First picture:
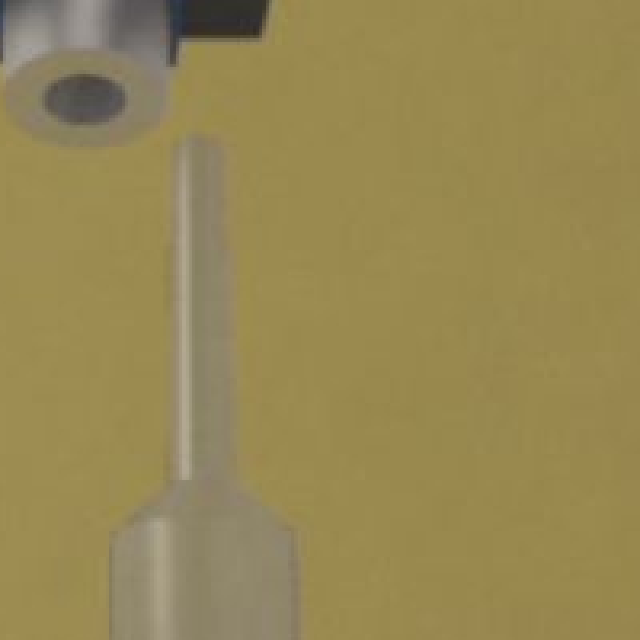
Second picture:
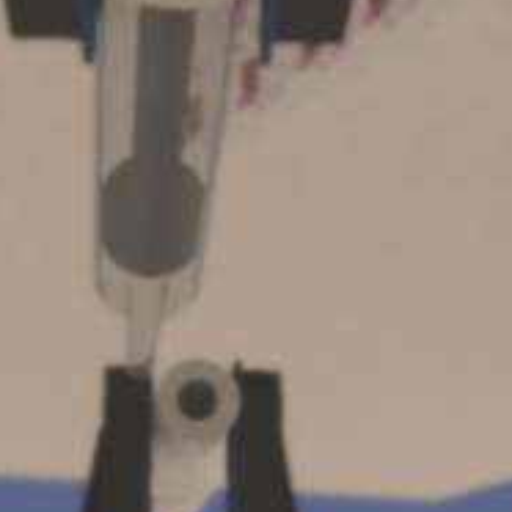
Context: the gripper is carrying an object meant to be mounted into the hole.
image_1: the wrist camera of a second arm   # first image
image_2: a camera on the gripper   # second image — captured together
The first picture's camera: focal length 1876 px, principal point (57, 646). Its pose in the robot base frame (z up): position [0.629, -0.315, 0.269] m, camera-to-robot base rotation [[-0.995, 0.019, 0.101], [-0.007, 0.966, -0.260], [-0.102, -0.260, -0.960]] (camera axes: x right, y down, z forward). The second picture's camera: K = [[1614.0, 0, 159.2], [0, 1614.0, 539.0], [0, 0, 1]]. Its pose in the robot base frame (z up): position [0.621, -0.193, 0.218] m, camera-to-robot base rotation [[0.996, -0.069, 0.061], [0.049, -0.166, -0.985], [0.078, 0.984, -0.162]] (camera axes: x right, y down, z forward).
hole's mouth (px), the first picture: (84, 100)
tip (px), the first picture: (196, 144)
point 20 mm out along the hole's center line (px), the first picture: (79, 409)
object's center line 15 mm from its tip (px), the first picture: (199, 388)
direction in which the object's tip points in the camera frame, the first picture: [0.00, -0.99, 0.13]
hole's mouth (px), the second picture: (197, 400)
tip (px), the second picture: (140, 366)
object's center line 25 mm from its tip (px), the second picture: (148, 268)
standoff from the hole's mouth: 0.5 mm
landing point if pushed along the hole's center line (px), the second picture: (140, 367)
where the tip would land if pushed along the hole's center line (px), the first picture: (196, 138)
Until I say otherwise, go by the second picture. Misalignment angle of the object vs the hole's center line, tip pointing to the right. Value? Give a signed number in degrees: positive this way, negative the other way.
+0.9
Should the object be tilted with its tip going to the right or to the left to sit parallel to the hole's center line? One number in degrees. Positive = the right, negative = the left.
-0.9
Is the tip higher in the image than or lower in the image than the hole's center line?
higher
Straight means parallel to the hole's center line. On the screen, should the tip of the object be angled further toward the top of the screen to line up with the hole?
Yes
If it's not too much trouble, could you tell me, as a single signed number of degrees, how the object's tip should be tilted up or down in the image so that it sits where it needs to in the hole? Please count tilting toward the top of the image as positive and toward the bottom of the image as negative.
+12.0°
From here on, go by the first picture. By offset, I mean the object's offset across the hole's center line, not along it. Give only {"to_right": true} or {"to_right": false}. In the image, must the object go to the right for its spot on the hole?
{"to_right": false}
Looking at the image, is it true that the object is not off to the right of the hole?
No
